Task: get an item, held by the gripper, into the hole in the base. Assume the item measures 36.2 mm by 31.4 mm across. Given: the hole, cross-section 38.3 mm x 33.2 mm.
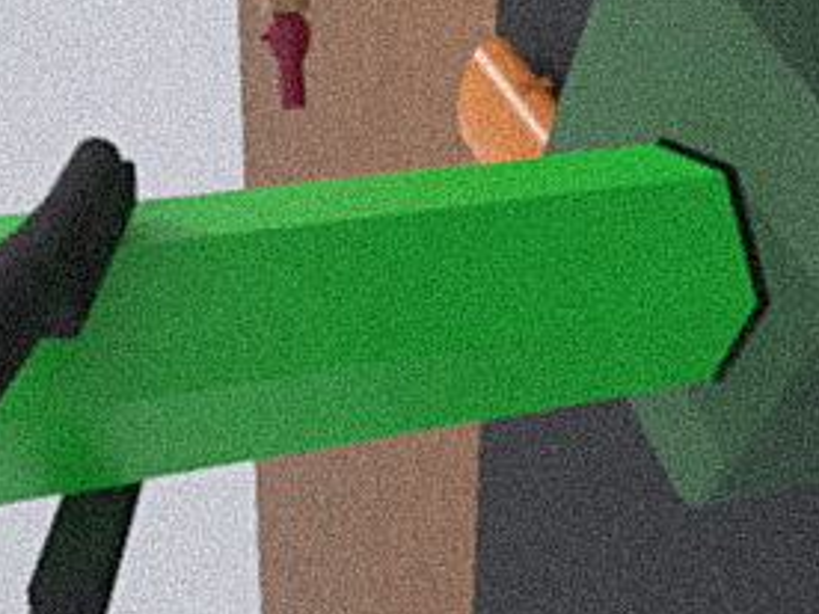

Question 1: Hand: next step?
It's lined up and straight, so guide it straight in.
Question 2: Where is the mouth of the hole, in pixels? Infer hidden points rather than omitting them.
x=689, y=256
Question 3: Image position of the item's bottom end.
x=680, y=259
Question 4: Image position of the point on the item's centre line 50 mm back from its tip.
x=363, y=304
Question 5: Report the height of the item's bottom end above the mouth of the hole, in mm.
1 mm
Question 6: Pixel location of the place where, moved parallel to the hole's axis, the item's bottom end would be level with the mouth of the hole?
x=688, y=258
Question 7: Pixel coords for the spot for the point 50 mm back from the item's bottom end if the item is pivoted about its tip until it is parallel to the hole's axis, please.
x=363, y=304
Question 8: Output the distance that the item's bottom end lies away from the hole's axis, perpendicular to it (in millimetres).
1 mm
